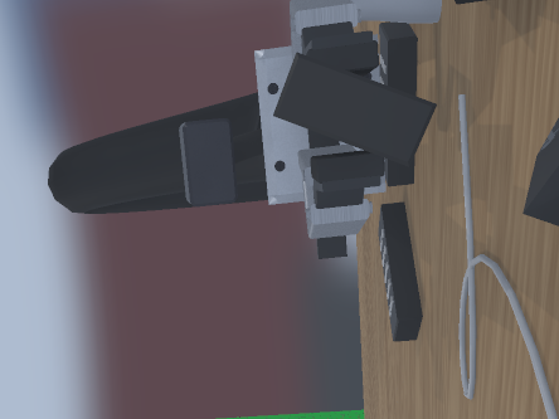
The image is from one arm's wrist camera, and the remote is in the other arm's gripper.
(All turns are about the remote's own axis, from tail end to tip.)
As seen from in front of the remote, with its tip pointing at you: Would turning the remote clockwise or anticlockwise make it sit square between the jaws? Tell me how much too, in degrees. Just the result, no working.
27° anticlockwise
